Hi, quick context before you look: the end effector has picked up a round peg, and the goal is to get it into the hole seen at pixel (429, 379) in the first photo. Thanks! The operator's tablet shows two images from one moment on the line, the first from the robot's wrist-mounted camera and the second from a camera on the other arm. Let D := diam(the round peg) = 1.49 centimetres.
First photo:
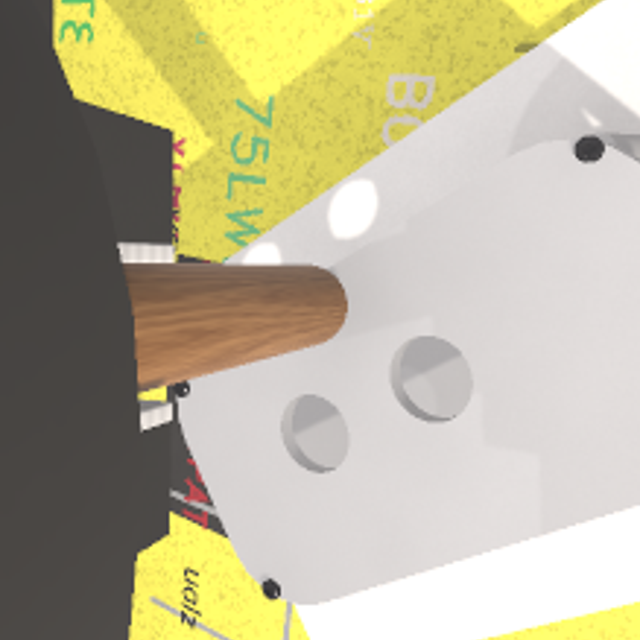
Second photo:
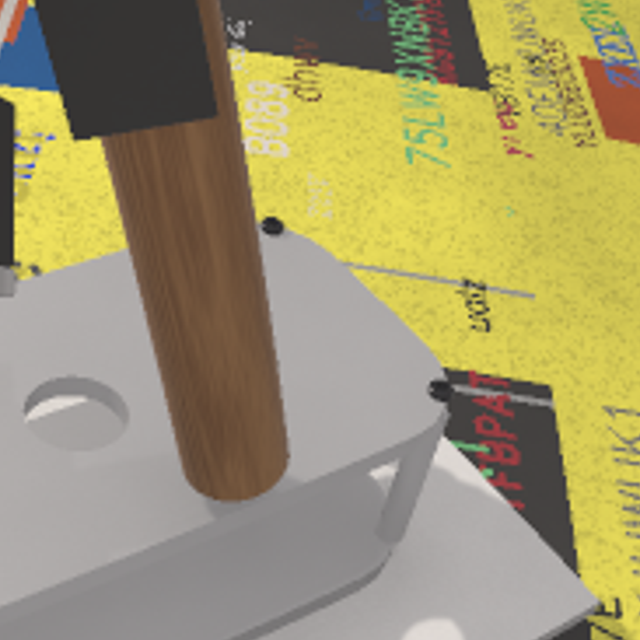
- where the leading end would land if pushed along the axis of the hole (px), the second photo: (229, 482)
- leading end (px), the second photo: (235, 457)
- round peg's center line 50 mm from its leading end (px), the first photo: (201, 318)
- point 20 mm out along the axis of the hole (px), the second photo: (87, 306)
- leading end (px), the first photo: (307, 305)
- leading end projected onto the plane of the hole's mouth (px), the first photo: (322, 301)
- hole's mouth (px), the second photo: (76, 413)
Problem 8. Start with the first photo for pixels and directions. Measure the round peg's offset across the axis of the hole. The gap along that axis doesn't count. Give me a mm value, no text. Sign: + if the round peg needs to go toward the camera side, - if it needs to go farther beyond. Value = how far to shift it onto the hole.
15.7
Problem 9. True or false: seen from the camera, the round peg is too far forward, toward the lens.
False
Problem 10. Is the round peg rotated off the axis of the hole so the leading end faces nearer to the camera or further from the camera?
further
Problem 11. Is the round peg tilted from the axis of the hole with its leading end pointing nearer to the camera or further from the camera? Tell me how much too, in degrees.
further, 17°
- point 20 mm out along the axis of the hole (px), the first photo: (373, 402)
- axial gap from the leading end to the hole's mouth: 5.2 mm
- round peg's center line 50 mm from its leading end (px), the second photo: (181, 182)
